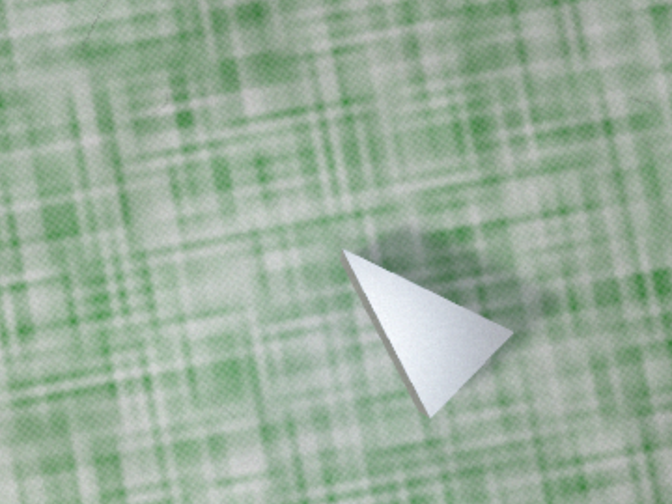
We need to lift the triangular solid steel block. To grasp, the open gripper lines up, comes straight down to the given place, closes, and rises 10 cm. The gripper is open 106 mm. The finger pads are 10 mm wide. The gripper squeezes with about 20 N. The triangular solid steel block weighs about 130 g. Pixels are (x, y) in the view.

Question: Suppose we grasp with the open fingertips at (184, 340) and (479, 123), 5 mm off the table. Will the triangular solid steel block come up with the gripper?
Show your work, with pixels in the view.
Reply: Way in: clear.
Between the pads: nothing. They close 3 mm to the side of it.
Answer: No
